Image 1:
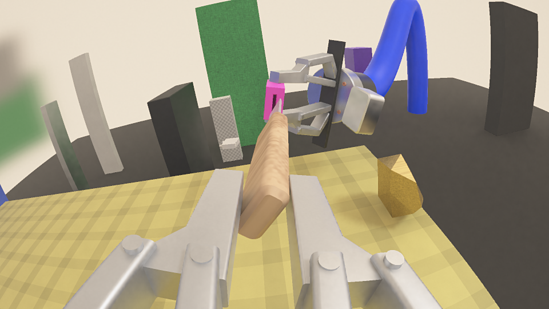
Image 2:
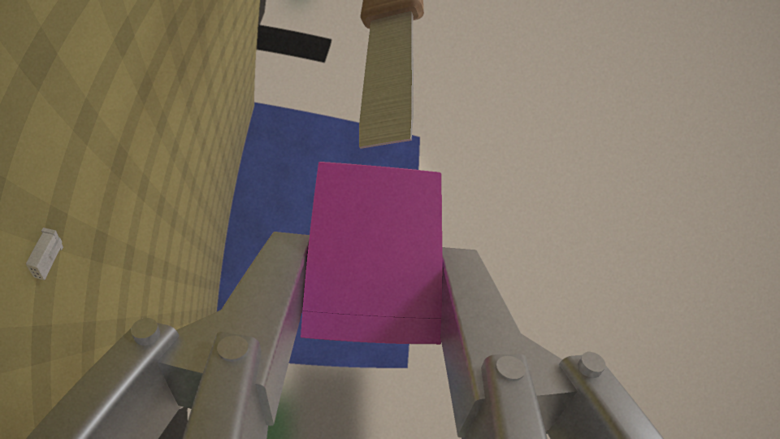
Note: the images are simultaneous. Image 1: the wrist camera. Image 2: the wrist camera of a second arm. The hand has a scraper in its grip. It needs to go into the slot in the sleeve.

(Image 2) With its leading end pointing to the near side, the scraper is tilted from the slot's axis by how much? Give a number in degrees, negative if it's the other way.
+2
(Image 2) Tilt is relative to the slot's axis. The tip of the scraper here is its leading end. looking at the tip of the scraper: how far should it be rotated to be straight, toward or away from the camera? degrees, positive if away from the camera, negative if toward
+2°
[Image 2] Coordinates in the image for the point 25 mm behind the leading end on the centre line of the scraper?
[388, 74]
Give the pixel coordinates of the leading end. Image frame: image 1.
[275, 105]
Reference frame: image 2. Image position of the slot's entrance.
[377, 179]
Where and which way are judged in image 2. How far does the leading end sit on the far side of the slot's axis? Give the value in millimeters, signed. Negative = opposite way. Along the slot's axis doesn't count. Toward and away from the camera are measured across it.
-1.3
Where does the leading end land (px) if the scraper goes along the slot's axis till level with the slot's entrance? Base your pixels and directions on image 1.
[275, 102]
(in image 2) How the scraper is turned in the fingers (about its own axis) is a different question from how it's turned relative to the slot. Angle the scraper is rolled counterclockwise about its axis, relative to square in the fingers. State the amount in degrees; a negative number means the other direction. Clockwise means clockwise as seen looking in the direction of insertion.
-26
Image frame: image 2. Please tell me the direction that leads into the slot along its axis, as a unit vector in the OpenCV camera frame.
[-0.04, 0.94, -0.33]
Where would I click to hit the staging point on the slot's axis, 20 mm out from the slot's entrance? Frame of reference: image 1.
[274, 110]
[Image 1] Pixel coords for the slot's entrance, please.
[274, 104]
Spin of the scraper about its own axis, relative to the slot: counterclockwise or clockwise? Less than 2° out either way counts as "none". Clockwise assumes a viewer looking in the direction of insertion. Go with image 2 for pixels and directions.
Clockwise
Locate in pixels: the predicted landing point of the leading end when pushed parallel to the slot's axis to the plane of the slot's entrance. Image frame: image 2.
[382, 177]
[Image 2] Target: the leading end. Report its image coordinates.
[384, 143]
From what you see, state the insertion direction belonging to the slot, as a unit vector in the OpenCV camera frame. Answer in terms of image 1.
[0.00, -0.43, 0.90]
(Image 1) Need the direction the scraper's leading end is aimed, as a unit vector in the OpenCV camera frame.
[0.04, -0.42, 0.90]
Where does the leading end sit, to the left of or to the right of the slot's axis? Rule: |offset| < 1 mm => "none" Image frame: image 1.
Right
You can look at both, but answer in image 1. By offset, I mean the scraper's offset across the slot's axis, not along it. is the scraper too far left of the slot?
no
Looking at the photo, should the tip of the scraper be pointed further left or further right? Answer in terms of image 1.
It should be pointed further left.
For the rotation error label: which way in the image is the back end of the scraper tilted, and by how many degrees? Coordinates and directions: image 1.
Left, 2°
